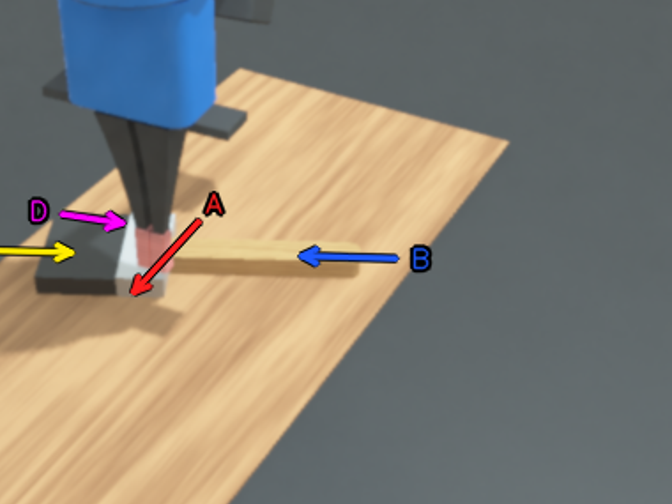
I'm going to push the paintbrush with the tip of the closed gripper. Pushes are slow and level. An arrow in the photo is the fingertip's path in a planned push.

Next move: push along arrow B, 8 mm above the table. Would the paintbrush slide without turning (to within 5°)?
Yes.
